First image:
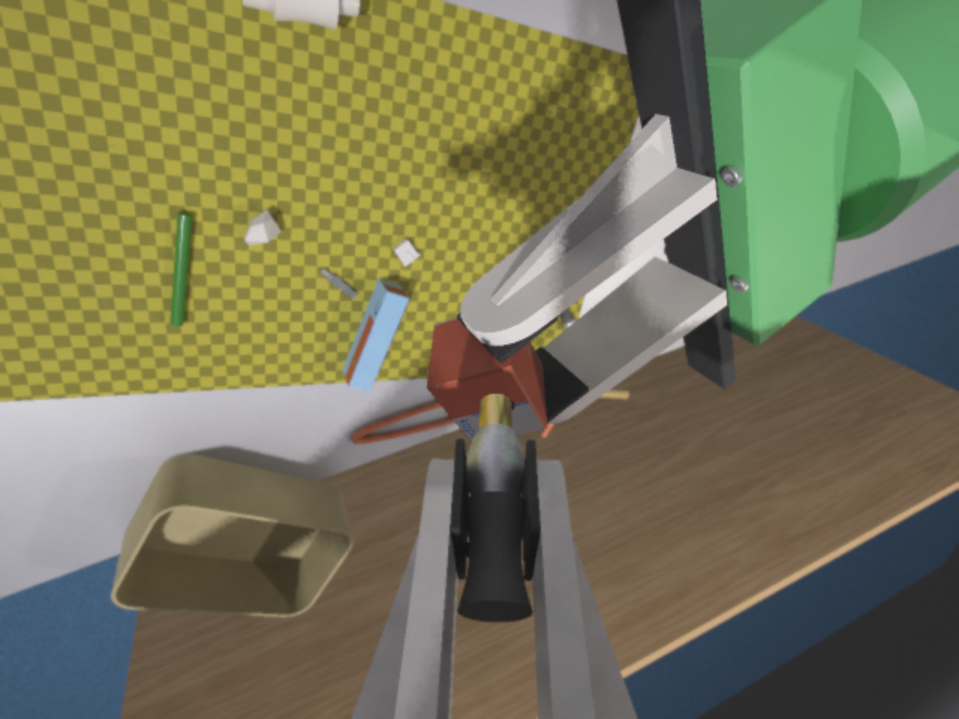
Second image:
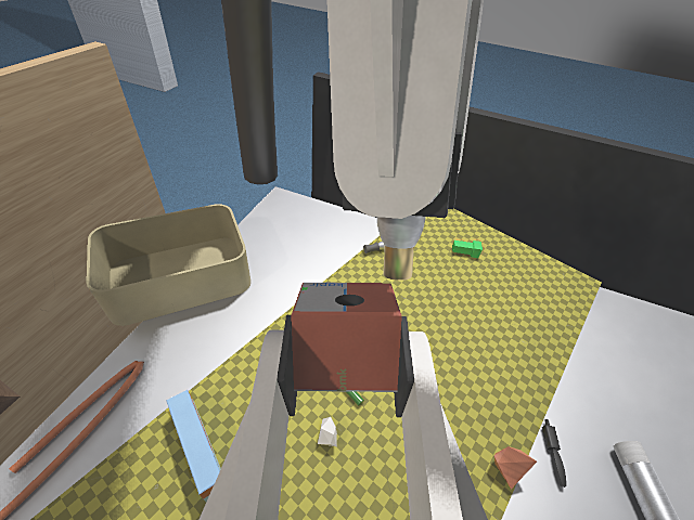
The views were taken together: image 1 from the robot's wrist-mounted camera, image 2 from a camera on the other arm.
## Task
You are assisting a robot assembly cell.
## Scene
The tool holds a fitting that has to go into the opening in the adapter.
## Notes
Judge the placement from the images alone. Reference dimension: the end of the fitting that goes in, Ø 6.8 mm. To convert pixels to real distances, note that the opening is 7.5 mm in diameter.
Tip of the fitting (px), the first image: [495, 403]
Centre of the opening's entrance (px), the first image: [499, 406]
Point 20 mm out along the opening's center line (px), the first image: [499, 481]
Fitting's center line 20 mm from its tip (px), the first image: [495, 489]
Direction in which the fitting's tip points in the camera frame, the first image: [0.02, -0.75, 0.67]
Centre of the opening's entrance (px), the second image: [349, 299]
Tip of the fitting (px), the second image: [397, 275]
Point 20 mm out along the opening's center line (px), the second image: [350, 222]
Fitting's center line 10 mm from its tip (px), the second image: [399, 234]
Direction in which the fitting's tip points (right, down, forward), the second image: [-0.01, 0.96, 0.29]
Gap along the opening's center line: 0.8 cm
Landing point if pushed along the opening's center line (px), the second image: [395, 306]
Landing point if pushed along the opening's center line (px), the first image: [495, 374]
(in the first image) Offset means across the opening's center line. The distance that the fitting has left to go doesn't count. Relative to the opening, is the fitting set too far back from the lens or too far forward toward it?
Too far forward toward the lens, 12 mm.
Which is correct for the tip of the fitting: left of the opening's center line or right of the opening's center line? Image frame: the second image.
Right
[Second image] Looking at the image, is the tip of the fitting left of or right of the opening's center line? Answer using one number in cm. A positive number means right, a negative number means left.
+1.2
